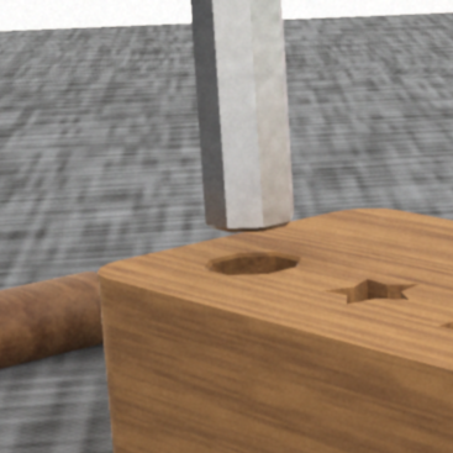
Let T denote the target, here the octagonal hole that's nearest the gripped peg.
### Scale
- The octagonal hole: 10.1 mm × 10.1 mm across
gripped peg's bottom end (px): (250,223)
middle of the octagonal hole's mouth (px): (252,263)
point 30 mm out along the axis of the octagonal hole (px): (236,6)
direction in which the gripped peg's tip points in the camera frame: [0.03, 0.96, 0.26]
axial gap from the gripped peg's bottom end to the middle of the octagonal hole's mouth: 4.7 mm
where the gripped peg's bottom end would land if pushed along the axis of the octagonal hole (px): (252,263)
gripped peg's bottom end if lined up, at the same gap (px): (250,223)
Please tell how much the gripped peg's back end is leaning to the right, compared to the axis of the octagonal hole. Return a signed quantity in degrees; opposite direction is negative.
0
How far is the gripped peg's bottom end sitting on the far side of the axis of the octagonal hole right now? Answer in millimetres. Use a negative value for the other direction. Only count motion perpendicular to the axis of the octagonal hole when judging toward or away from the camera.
0.0
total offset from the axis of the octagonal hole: 0.0 mm
